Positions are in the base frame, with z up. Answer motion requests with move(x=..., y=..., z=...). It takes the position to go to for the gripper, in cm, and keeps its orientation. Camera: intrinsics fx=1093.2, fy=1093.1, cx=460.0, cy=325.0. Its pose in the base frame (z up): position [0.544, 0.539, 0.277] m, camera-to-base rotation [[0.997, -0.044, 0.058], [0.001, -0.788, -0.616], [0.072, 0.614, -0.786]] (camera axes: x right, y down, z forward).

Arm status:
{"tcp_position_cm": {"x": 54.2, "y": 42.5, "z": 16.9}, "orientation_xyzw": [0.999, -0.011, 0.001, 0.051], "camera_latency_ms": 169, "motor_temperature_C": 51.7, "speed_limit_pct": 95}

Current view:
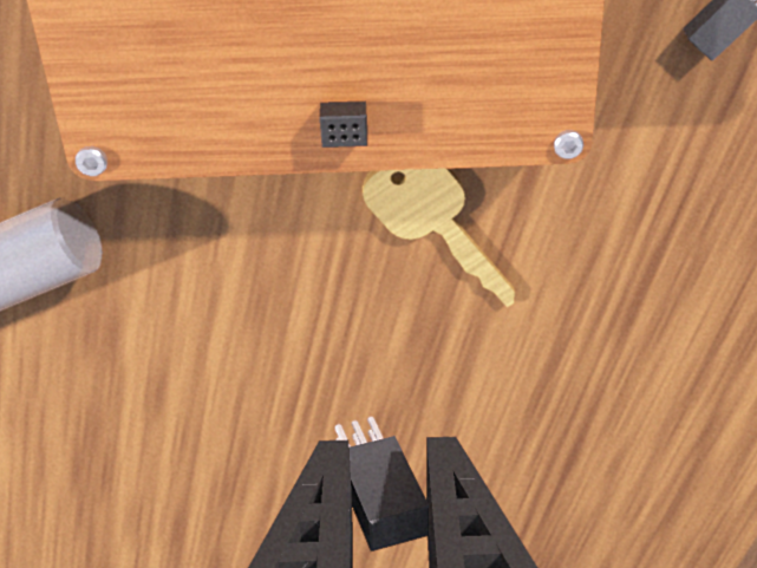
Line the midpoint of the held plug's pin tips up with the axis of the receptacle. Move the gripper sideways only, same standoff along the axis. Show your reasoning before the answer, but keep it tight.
Now at {"x": 54.2, "y": 42.5, "z": 16.9}
Move by {"x": -0.2, "y": 0.3, "z": 0.0}
x: 54.2 - 0.2 = 54.0
y: 42.5 + 0.3 = 42.8
z: 16.9 + 0.0 = 16.9
So: move(x=54.0, y=42.8, z=16.9)
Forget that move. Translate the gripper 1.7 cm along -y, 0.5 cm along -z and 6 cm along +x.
move(x=60.2, y=40.8, z=16.4)
